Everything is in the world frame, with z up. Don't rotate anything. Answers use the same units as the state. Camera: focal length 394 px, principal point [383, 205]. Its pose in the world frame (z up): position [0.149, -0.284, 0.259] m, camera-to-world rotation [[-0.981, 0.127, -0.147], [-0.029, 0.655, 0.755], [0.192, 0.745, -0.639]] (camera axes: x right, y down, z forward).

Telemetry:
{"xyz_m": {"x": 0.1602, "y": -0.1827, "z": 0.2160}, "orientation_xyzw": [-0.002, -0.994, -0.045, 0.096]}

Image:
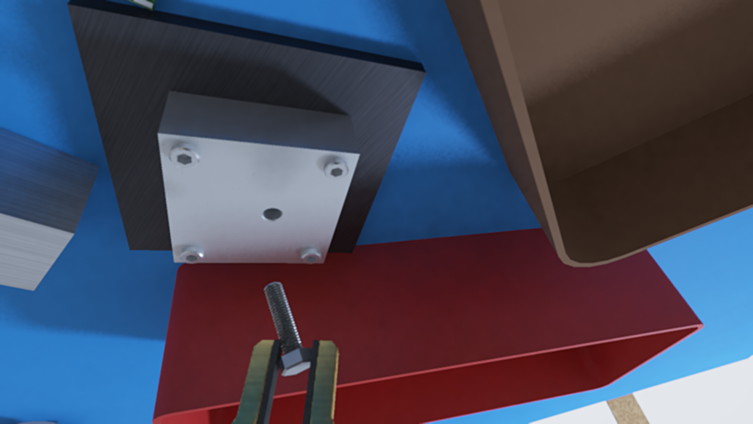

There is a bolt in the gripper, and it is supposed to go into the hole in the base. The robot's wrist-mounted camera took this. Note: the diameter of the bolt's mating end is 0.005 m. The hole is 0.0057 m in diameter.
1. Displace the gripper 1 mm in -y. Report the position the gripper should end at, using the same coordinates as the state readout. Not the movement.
{"x": 0.1602, "y": -0.1837, "z": 0.2160}

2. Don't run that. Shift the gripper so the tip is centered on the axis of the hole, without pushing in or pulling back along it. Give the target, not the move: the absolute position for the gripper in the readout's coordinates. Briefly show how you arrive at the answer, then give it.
Now at {"x": 0.1602, "y": -0.1827, "z": 0.2160}
Move by {"x": -0.0012, "y": -0.0058, "z": 0.0000}
x: 0.1602 - 0.0012 = 0.1590
y: -0.1827 - 0.0058 = -0.1885
z: 0.2160 + 0.0000 = 0.2160
Final answer: {"x": 0.1590, "y": -0.1885, "z": 0.2160}
